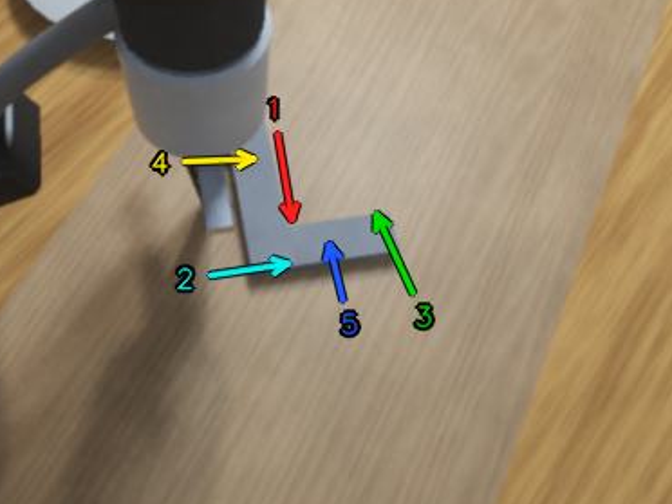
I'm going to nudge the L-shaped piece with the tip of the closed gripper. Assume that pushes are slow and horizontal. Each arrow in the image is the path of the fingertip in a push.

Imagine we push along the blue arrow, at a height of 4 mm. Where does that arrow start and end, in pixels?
From [342, 300] to [329, 244]

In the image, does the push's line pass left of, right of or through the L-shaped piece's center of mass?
Right of it

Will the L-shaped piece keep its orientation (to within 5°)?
No
